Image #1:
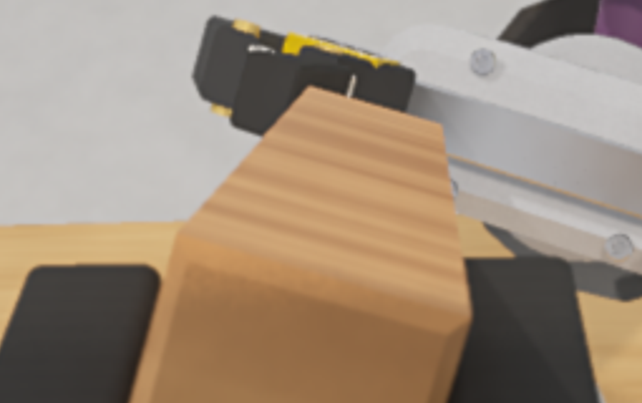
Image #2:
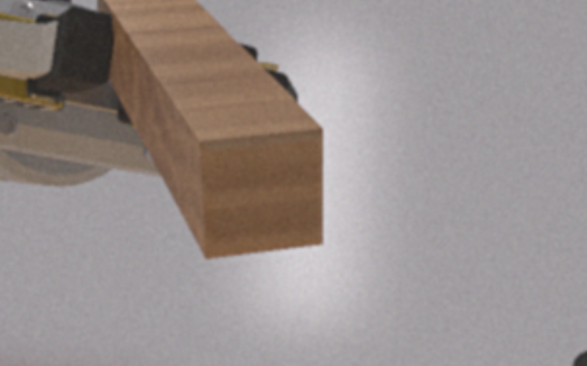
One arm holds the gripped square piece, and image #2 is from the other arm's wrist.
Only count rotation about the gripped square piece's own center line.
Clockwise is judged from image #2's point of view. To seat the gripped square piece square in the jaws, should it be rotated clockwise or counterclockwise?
Clockwise

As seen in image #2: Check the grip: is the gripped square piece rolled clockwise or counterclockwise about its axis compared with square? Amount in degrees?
17° counterclockwise

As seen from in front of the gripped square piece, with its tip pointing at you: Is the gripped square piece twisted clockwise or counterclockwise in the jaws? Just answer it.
Counterclockwise
